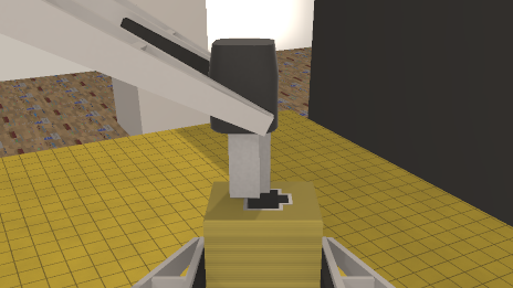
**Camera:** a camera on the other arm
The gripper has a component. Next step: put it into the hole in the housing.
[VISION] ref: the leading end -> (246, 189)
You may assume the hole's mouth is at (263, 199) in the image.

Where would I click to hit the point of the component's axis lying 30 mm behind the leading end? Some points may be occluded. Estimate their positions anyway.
(244, 52)
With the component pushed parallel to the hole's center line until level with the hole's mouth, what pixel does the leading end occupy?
(246, 193)
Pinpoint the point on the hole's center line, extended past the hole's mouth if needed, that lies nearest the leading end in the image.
(263, 195)
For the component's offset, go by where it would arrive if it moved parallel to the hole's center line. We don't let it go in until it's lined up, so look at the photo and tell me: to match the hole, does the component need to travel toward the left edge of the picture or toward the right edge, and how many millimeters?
Toward the right edge, 3.8 mm
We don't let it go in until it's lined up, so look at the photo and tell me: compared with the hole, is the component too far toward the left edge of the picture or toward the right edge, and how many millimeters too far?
Toward the left edge, 3.8 mm
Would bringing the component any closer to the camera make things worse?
No
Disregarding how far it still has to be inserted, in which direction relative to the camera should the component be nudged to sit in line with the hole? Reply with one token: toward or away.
toward
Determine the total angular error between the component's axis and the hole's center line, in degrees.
1°
